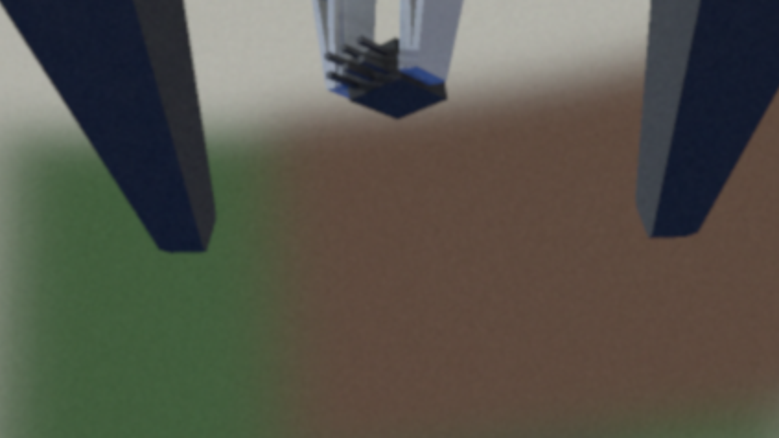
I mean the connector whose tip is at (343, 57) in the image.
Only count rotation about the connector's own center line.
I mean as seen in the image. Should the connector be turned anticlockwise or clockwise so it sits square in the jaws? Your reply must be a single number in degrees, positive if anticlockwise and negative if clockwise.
-9
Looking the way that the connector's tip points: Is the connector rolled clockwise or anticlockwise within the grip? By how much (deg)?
Clockwise, 9 degrees
